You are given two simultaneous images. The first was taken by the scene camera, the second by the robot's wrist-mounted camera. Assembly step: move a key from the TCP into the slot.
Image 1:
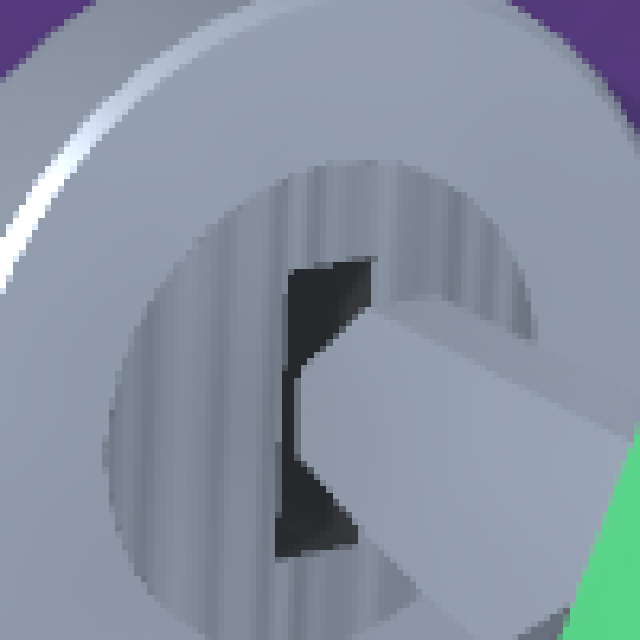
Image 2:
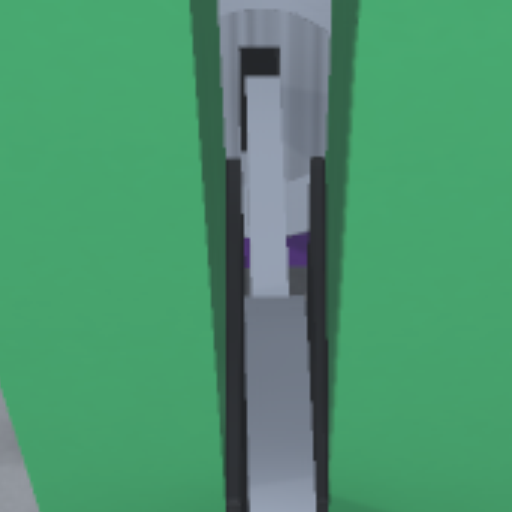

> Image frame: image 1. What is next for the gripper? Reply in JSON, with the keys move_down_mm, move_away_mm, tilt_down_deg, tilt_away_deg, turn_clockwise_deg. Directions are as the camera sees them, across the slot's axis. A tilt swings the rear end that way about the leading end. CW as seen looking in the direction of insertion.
{"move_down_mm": 0.2, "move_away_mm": -0.1, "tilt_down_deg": 1, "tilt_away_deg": 0, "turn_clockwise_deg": 0}
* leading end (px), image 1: [332, 406]
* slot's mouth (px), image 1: [323, 409]
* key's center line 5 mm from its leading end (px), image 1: [437, 461]
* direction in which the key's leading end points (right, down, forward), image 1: [-0.49, -0.39, 0.78]
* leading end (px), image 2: [262, 100]
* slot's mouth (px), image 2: [259, 100]
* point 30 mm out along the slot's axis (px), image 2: [268, 405]
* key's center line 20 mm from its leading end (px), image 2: [269, 292]
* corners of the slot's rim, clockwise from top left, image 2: [238, 46], [279, 46], [279, 151], [240, 152]
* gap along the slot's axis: 0.0002 m
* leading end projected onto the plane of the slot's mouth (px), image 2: [262, 99]
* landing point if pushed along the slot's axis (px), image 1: [329, 404]
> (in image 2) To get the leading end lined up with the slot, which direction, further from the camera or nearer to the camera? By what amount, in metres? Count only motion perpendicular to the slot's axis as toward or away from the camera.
0.0001 m further
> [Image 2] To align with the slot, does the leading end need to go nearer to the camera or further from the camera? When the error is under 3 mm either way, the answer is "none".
none
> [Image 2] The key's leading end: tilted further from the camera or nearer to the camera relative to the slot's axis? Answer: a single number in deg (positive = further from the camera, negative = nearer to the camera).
1
